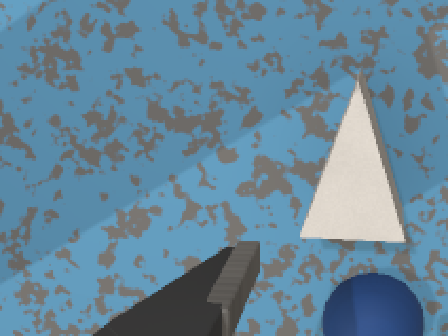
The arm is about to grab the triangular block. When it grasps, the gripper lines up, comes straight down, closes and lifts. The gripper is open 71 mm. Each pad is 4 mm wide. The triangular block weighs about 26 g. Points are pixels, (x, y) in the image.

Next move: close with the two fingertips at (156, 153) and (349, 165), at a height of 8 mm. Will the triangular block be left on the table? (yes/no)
yes
